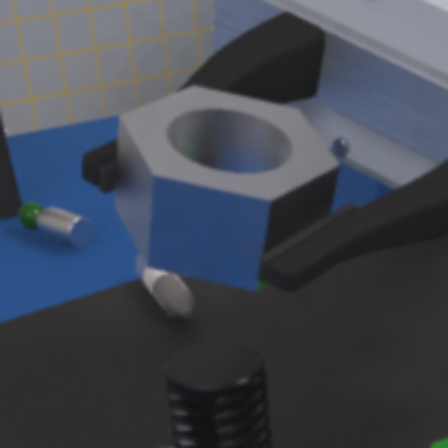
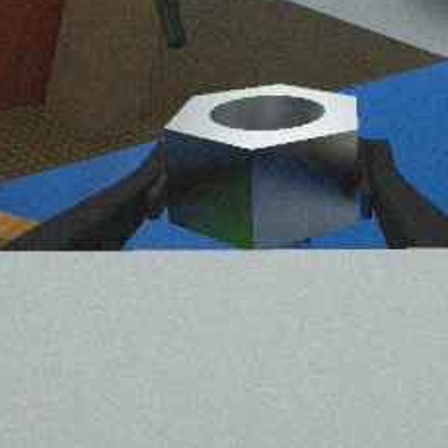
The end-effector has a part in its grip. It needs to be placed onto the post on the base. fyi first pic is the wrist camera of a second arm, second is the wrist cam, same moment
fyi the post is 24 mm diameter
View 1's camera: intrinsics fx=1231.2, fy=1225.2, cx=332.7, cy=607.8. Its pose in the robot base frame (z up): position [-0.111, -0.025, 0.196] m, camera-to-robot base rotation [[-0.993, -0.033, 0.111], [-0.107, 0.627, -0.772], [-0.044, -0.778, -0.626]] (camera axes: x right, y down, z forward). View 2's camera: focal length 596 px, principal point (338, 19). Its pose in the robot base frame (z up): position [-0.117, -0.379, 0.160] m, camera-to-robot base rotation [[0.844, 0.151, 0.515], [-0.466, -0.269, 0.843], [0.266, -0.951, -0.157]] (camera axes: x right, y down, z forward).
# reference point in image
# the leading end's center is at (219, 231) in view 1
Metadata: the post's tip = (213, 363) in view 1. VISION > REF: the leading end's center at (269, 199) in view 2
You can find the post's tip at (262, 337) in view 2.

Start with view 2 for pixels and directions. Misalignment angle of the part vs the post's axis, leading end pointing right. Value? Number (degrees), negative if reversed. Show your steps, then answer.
Leading end at (269, 199)
20 mm back along its center line: (267, 113)
If it were straight, that would be at (292, 116)
The difference has a component of 24.6 px left
At about 4.62 px/mm, that's 24.6 / 4.62 = 5.3 mm
Its back end leans asin(5.3 / 20) = 15° that way, so its leading end points right
Final answer: 15
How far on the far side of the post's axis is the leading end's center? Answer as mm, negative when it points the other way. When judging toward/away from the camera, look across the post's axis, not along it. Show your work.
View 2: leading end at (269, 199), post at (262, 337)
View 1: leading end at (219, 231), post at (213, 363)
Let g be the gap along the axis, d the offset away from view 2's camera, and s the offset to the right in view 2
s ≈ -6.7 mm
In view 2 it looks 26.1 mm out along the axis: 0.79 g + 0.61 d + 0.02 s = 26.1
In view 1 it looks 26.9 mm out along the axis: 0.89 g - 0.32 d + 0.32 s = 26.9
Solving: g = 32.8 mm, d = 0.5 mm
Final answer: 0.5
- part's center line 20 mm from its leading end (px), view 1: (229, 142)
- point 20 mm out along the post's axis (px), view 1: (204, 280)
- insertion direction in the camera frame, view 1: [0.04, 0.78, 0.63]
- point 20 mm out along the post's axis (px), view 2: (283, 260)
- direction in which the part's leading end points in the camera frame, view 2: [0.00, 0.99, 0.16]
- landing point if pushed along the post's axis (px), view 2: (234, 328)
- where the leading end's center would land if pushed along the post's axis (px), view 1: (234, 371)
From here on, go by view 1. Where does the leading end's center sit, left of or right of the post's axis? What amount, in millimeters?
right, 4.5 mm
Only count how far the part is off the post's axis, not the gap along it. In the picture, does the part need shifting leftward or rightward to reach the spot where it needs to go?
It needs shifting leftward.
